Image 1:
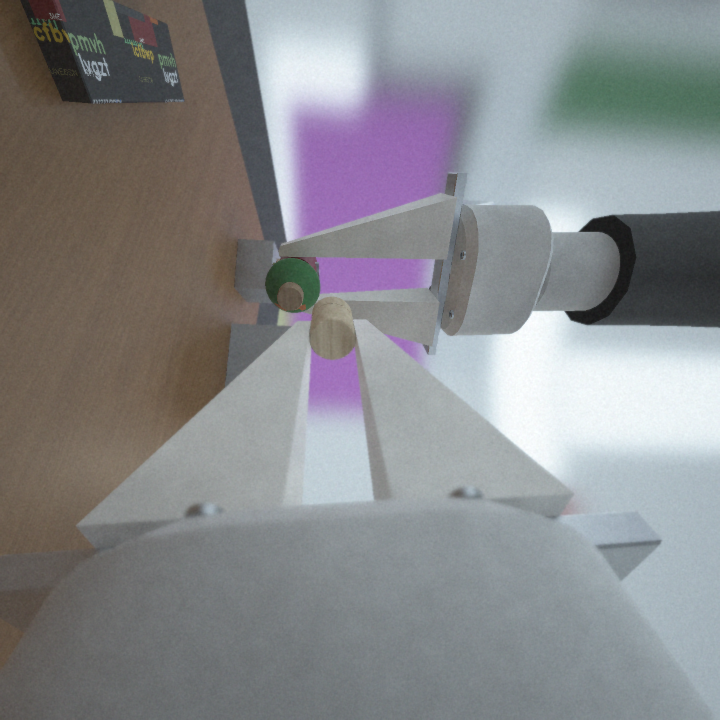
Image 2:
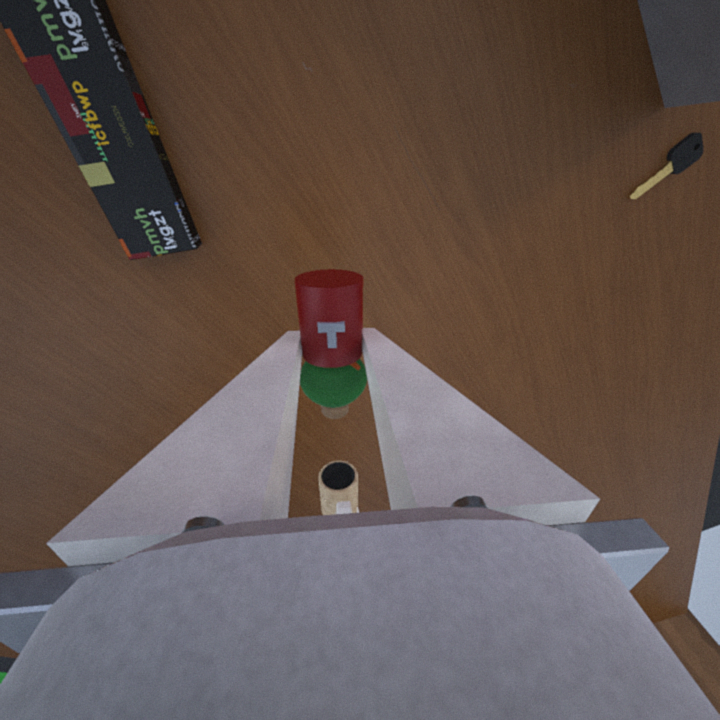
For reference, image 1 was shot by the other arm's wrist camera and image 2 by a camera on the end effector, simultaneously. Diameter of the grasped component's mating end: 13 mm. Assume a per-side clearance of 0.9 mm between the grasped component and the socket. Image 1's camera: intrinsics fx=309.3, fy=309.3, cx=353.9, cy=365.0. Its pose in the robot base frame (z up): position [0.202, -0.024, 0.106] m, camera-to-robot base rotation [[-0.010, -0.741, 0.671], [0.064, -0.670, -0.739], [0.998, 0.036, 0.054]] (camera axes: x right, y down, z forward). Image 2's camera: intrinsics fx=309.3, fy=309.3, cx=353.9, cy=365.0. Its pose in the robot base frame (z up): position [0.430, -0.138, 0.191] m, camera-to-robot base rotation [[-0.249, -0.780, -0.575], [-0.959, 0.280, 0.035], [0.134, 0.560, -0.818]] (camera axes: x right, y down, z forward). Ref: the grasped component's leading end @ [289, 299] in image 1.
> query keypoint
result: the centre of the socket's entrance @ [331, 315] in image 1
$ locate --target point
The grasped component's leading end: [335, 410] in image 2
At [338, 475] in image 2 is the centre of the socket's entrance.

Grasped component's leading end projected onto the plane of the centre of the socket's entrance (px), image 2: [336, 441]
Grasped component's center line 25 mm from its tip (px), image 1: [294, 283]
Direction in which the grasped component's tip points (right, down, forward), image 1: [0.07, 0.55, -0.83]
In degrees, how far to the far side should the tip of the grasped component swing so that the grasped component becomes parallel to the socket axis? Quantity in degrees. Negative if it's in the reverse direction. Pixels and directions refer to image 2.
0
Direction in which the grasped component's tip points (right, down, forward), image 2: [0.00, 0.85, 0.52]
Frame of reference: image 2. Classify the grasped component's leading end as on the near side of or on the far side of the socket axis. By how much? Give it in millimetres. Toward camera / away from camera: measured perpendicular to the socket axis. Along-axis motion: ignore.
20.8 mm to the far side
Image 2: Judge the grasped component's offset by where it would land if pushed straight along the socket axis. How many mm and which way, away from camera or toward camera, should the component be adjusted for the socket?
20.8 mm toward the camera.
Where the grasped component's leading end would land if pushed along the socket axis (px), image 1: [285, 316]
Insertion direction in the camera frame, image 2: [0.00, 0.85, 0.52]
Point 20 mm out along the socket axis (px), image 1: [331, 298]
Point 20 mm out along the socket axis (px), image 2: [336, 443]
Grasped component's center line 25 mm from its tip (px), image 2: [333, 365]
